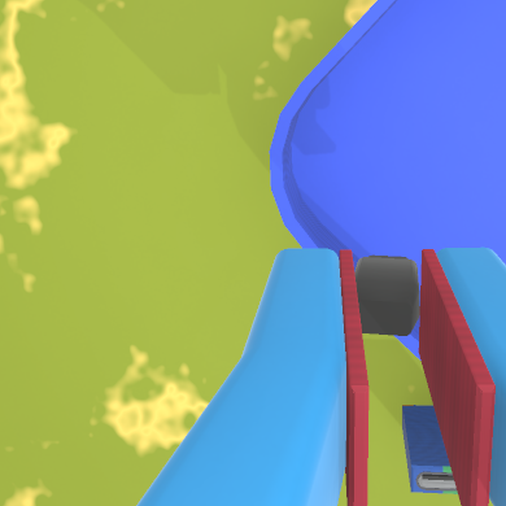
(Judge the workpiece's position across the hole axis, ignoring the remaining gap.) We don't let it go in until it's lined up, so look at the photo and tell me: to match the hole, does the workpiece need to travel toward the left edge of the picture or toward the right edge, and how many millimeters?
Toward the right edge, 1.5 mm
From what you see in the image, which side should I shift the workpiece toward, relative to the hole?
The right
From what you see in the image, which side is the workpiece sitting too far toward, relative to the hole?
The left
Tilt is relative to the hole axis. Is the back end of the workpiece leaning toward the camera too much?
Yes
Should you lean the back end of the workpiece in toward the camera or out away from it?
away
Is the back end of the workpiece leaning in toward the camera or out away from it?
toward
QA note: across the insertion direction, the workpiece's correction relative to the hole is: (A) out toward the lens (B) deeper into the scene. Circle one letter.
B
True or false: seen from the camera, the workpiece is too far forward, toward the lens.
True
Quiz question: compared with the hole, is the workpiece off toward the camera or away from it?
Toward it
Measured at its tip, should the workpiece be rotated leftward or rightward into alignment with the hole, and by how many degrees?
Leftward, 5°
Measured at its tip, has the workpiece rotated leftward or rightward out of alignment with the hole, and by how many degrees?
Rightward, 5°
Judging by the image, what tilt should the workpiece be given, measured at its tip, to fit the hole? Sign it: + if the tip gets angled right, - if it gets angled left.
-5°
